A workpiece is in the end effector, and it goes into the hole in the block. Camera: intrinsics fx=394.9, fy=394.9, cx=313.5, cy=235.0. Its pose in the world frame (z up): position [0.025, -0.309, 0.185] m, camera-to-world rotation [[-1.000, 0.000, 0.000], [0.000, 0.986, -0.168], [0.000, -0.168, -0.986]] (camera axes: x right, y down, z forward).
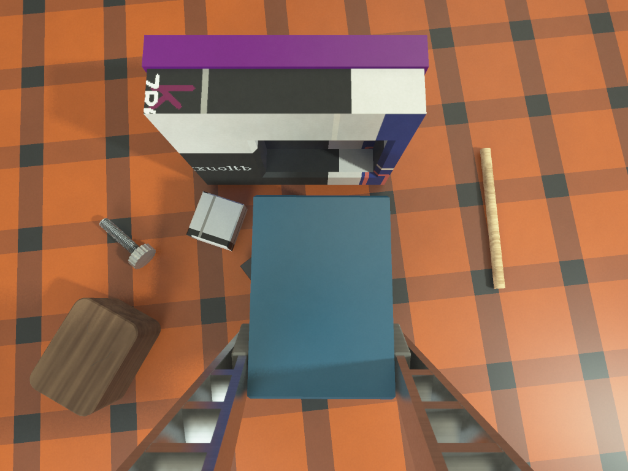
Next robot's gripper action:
It's lined up and straight, so guide it straight in.
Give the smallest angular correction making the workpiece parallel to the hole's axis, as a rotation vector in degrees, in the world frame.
[0, 0, 0]
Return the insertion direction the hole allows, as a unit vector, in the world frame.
[0.00, -1.00, 0.00]
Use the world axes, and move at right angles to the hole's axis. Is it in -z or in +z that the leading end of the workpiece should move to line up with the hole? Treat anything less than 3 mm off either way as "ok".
ok
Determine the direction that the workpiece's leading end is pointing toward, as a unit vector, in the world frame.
[0.00, -1.00, 0.00]
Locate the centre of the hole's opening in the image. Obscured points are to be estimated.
(320, 161)
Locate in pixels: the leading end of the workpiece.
(320, 207)
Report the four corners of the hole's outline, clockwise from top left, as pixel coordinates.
(253, 142), (389, 142), (373, 176), (266, 176)
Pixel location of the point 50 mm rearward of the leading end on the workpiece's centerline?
(320, 337)
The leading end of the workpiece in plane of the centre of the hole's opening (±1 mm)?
no
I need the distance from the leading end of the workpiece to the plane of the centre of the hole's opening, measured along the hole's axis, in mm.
18.9 mm
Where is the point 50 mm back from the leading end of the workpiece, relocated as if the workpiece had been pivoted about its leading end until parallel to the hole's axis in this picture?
(321, 337)
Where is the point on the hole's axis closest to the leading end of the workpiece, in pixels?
(320, 207)
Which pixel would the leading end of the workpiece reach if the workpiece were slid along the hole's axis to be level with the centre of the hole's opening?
(320, 161)
